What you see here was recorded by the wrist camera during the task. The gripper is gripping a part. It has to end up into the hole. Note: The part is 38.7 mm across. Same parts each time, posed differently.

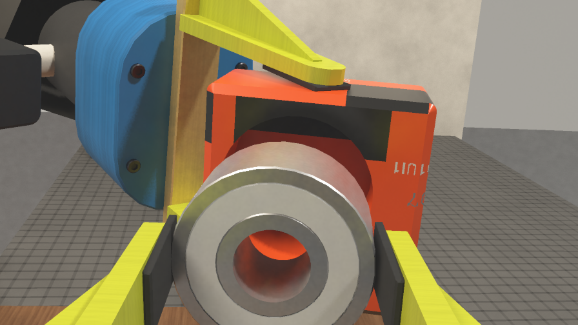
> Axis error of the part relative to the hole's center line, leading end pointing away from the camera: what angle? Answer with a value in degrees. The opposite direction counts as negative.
1
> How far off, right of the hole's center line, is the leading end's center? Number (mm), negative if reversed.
-0.1
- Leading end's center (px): [281, 228]

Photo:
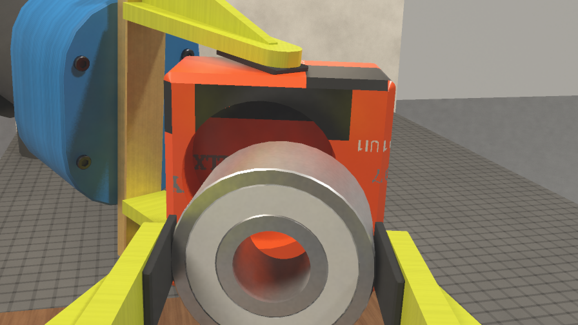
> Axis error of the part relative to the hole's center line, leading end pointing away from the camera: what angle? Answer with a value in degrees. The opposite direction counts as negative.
0
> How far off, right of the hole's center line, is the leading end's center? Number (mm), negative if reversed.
5.9
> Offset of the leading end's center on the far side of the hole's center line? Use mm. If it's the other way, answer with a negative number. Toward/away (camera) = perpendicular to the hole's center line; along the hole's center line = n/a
2.4
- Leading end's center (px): [282, 227]

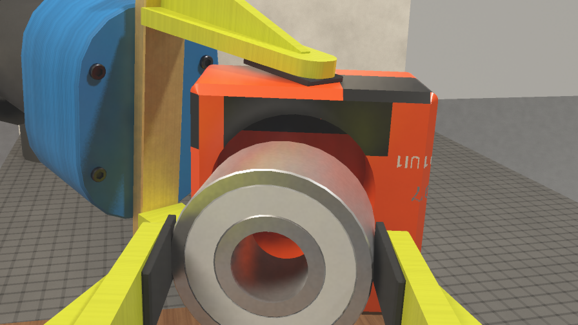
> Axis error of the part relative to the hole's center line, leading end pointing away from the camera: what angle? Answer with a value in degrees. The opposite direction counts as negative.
0
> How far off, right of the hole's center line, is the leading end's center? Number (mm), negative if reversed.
-1.8
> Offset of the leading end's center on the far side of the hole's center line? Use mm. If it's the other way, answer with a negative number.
1.8
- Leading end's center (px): [284, 227]

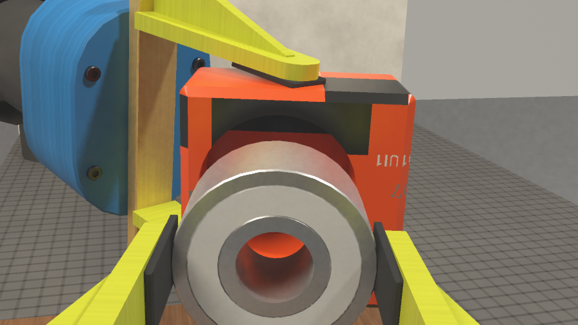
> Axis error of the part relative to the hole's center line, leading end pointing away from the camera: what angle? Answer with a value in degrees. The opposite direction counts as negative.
0
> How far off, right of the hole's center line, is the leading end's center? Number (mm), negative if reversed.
0.0
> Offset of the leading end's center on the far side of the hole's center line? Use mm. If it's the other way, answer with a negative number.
0.0
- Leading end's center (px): [275, 227]

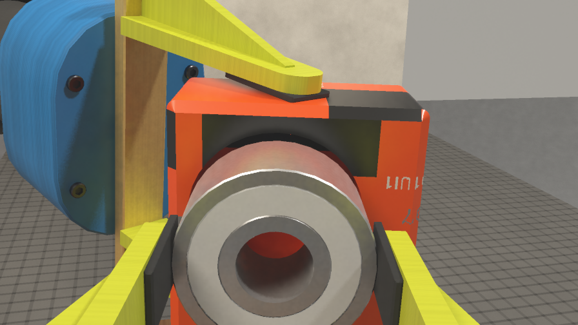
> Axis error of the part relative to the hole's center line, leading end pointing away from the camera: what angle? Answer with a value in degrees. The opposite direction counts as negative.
0
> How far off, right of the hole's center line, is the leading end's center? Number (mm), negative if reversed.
0.1
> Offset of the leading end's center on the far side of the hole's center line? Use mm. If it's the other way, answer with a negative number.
-0.1
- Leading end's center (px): [275, 227]

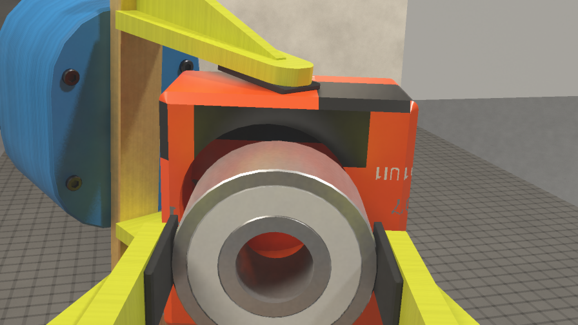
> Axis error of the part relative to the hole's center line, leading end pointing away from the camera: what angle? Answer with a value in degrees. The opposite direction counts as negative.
0
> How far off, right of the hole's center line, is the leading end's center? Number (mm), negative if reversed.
2.3
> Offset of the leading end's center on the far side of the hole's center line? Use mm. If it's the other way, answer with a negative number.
1.1
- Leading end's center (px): [275, 227]
